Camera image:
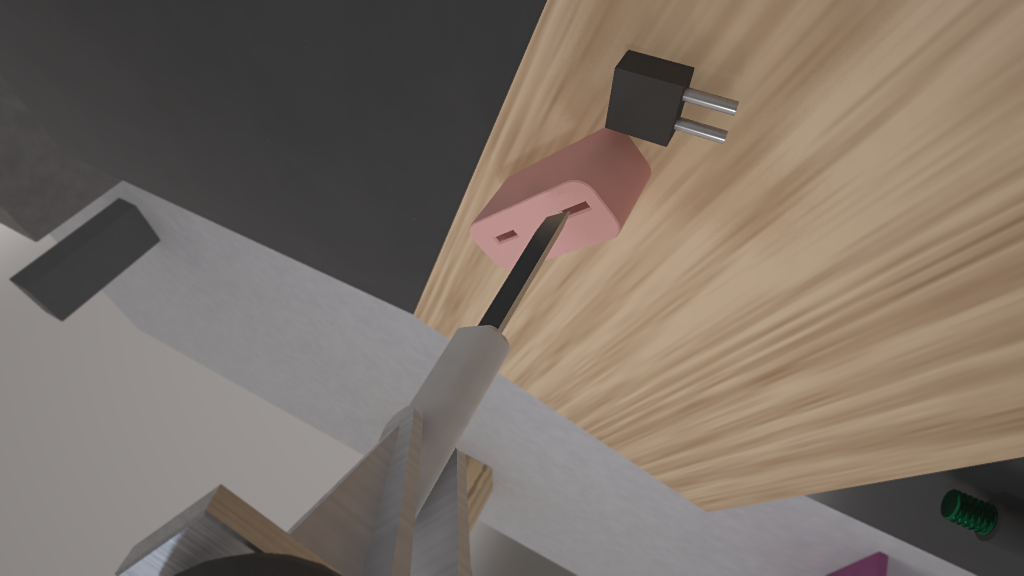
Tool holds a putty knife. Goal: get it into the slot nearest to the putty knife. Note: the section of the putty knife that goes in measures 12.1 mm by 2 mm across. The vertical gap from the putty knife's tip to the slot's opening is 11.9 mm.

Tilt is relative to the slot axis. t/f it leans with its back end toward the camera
false

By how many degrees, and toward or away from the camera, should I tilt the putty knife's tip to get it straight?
2 degrees, away from the camera.
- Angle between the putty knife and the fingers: 40 deg

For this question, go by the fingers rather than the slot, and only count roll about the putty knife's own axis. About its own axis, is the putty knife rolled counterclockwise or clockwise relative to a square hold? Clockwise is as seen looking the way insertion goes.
Clockwise
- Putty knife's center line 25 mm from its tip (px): [528, 263]
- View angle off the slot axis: 47 deg

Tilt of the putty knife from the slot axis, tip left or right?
Left

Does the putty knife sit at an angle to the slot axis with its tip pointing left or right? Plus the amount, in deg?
2 deg left
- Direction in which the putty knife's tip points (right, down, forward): [0.45, -0.74, 0.51]

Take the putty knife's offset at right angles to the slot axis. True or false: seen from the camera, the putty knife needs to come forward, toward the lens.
False

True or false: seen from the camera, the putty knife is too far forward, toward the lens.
True
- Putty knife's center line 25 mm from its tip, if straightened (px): [527, 261]
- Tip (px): [558, 214]
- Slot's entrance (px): [574, 210]
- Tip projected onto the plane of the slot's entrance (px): [571, 195]
